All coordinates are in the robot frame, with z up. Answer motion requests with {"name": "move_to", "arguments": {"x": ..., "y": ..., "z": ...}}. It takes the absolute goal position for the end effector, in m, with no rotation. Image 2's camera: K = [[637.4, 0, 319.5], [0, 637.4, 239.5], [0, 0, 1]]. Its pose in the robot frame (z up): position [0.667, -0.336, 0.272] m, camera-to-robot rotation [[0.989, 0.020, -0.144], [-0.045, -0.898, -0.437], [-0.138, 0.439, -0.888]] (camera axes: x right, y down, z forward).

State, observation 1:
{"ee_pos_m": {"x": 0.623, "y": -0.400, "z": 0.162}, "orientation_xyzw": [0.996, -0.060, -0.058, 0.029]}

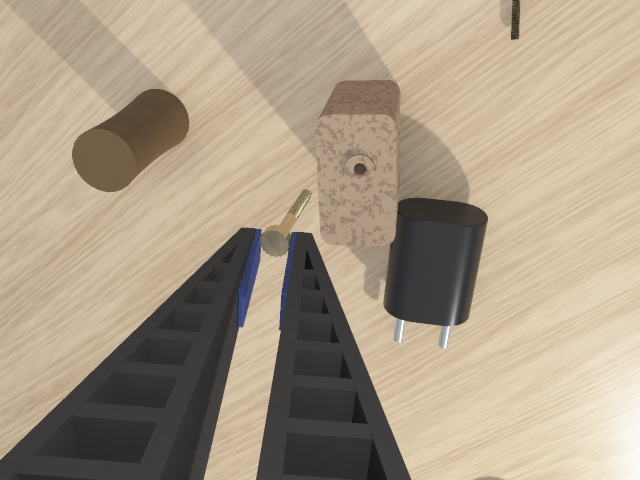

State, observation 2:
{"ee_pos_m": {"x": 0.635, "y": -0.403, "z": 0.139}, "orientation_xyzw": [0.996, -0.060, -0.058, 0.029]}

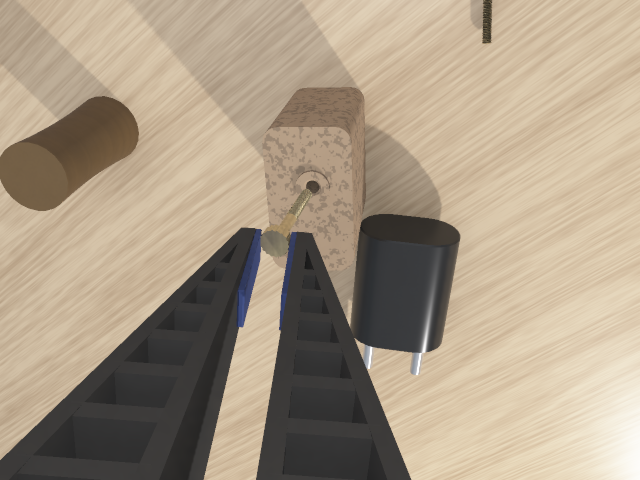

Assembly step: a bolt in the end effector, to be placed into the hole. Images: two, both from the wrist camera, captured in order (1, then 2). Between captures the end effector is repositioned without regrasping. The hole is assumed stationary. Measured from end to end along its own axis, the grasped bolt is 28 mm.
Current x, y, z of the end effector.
{"x": 0.635, "y": -0.403, "z": 0.139}

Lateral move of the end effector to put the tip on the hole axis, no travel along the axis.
{"name": "move_to", "arguments": {"x": 0.635, "y": -0.405, "z": 0.139}}

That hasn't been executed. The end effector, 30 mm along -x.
{"name": "move_to", "arguments": {"x": 0.605, "y": -0.403, "z": 0.139}}
